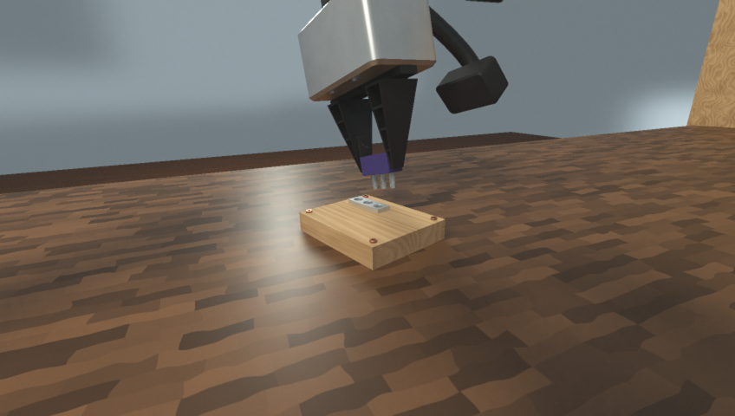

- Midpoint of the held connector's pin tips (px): (384, 188)
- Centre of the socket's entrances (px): (368, 202)
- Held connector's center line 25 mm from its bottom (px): (379, 157)
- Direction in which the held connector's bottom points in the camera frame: [0.17, 0.98, 0.13]
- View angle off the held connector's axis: 85°
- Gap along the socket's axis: 7.1 mm
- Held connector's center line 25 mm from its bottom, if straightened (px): (383, 157)
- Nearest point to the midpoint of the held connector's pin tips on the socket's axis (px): (368, 193)
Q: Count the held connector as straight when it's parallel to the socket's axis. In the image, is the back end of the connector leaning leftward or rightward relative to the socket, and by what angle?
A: Leftward, 8°
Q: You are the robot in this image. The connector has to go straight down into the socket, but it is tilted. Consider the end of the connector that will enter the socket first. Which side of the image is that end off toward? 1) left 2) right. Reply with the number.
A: 2
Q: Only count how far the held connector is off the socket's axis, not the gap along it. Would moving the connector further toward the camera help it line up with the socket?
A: Yes
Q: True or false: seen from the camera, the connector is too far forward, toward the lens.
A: False
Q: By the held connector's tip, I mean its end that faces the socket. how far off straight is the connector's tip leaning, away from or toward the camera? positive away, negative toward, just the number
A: -11°
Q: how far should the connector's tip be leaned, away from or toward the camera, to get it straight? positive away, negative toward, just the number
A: +11°
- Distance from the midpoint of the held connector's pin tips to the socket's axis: 18.9 mm
